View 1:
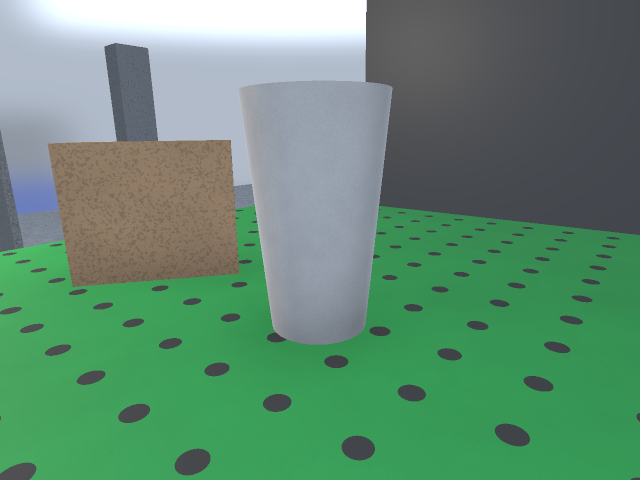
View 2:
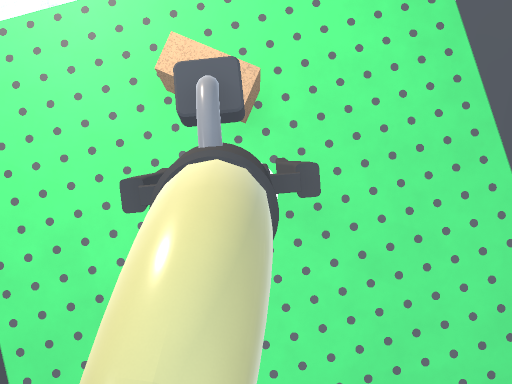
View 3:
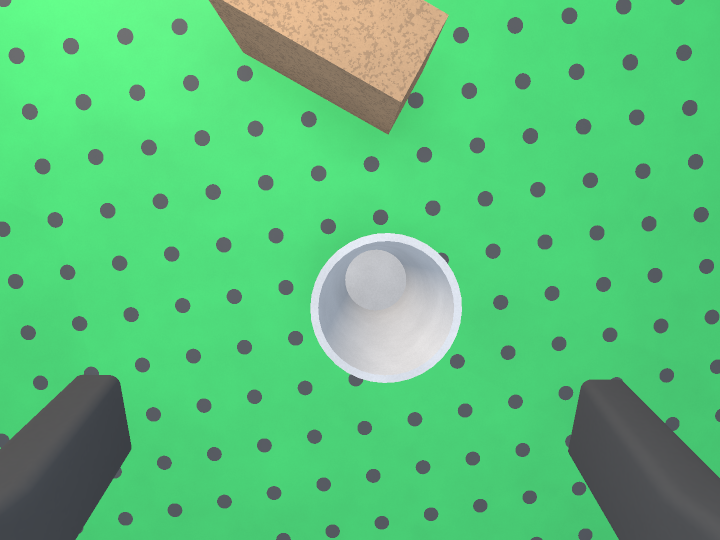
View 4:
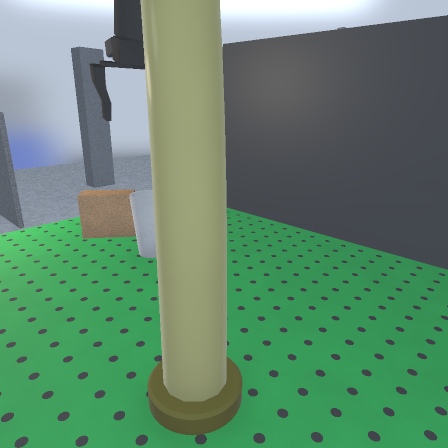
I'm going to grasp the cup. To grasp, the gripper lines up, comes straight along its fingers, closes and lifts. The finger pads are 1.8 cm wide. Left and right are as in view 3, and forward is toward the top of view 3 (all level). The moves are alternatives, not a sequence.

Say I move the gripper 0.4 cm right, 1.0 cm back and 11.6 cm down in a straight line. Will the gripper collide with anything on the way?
No.

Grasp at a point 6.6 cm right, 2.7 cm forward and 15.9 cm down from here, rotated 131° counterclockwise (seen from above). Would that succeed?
No.

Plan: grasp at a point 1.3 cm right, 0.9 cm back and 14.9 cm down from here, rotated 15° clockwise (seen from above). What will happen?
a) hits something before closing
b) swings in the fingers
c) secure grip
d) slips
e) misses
c

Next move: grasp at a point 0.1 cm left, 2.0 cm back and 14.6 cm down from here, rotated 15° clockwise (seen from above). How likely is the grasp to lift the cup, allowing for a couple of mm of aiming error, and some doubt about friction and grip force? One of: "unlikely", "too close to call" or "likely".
too close to call

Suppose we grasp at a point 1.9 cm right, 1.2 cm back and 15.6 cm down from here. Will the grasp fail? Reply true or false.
false

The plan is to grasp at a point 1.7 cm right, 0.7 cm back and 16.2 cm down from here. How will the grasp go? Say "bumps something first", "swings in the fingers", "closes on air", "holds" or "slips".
holds
